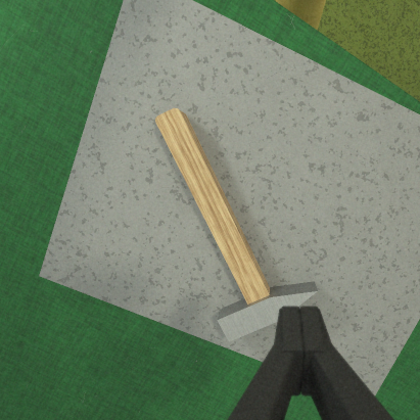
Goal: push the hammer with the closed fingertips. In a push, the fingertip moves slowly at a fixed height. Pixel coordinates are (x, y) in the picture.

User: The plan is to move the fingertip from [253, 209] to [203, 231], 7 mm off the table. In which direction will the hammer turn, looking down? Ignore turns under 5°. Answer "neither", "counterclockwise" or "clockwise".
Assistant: counterclockwise
